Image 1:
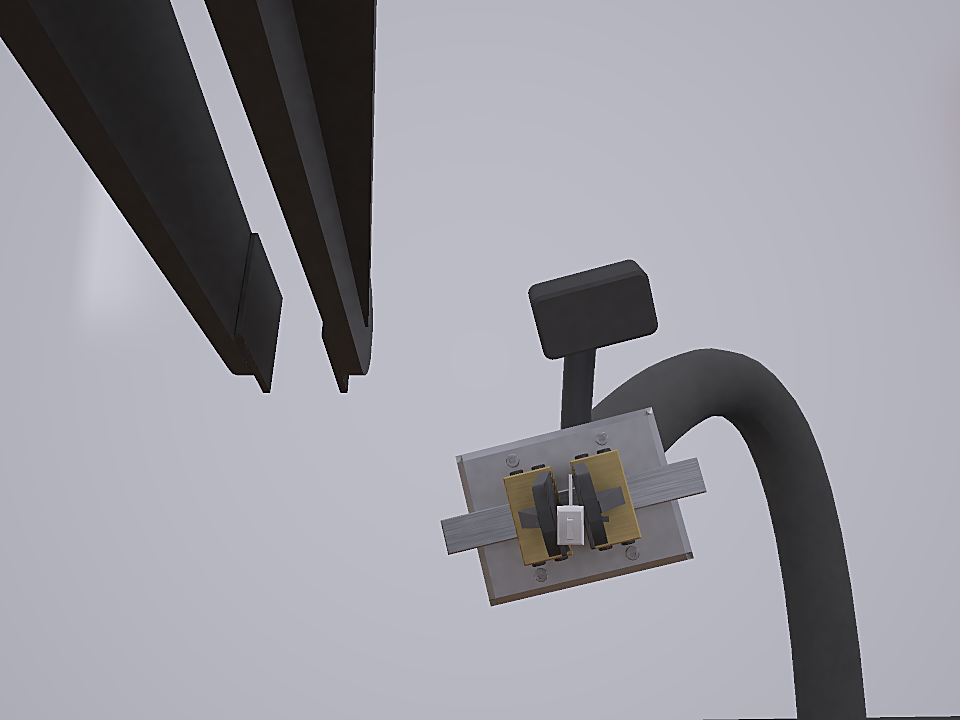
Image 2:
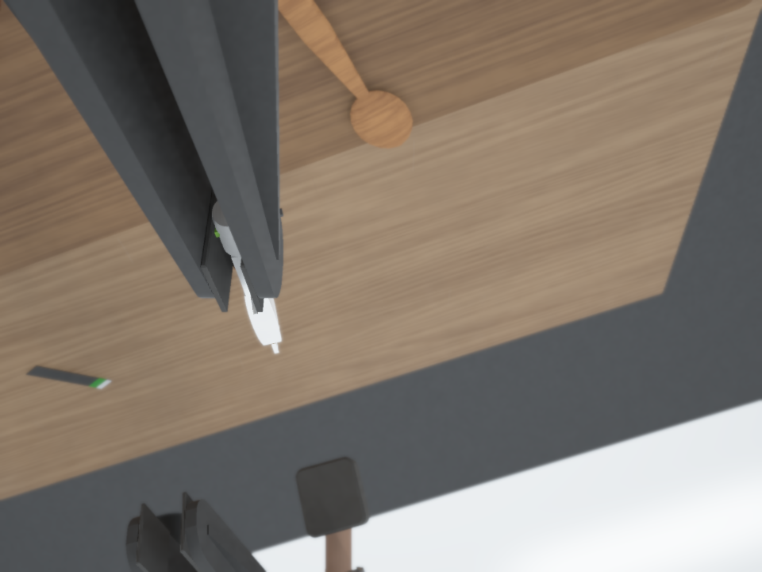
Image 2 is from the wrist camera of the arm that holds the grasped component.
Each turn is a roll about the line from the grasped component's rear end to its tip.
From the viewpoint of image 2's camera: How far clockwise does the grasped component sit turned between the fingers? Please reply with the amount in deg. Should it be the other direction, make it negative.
-14
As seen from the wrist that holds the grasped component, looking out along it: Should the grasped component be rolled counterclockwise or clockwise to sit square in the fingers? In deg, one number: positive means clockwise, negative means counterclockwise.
14
